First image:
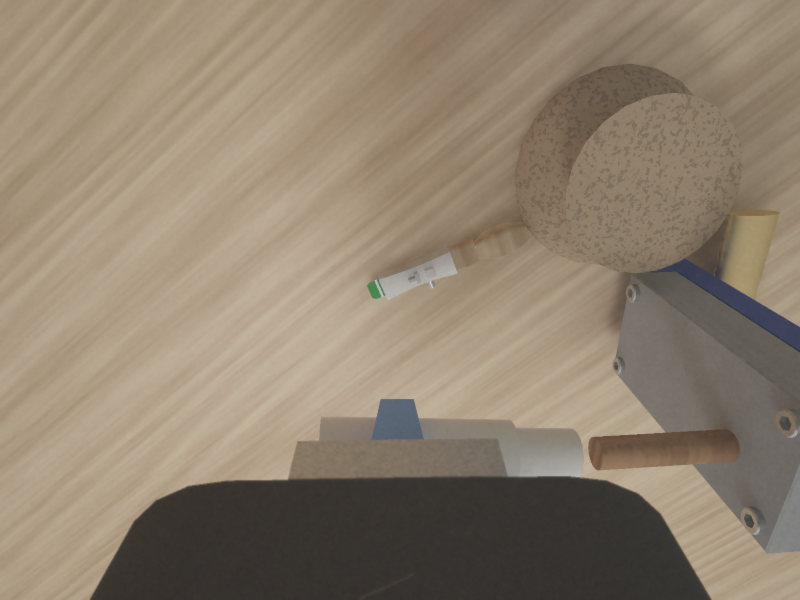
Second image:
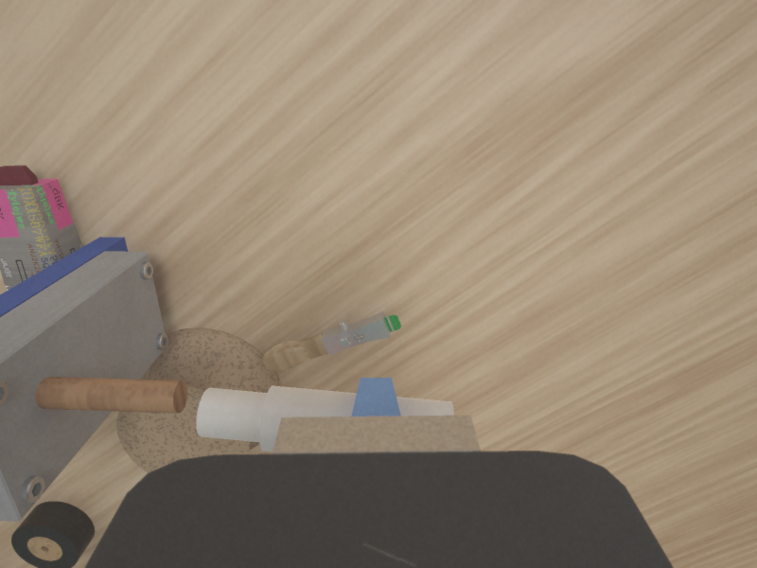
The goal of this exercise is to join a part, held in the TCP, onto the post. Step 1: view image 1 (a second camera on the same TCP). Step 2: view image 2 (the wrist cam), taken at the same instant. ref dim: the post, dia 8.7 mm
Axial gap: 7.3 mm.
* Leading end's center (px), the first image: (573, 453)
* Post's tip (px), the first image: (595, 453)
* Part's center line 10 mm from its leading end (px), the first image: (536, 453)
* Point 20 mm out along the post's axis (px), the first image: (522, 457)
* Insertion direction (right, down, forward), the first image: [1.00, -0.04, 0.07]
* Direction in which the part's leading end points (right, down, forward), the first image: [0.99, 0.03, 0.10]
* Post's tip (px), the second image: (180, 396)
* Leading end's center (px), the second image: (205, 411)
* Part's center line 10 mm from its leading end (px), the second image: (242, 415)
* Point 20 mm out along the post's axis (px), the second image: (253, 398)
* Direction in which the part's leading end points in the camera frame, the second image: [-1.00, -0.09, 0.02]
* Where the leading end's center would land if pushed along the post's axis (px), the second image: (178, 411)
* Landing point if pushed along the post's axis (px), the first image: (600, 451)
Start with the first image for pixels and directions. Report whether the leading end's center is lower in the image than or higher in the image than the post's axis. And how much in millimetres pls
0.4 mm higher
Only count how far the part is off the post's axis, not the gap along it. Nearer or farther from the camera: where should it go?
farther
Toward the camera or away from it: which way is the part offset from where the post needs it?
Toward
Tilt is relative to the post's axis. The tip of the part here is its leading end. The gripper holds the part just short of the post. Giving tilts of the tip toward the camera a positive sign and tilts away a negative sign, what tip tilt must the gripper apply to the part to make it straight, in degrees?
+3°
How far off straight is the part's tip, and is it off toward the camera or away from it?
3°, away from the camera
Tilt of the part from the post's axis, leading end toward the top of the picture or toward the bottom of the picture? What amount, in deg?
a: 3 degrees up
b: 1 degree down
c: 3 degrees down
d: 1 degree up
c
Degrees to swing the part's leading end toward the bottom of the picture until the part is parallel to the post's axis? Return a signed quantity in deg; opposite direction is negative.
-3
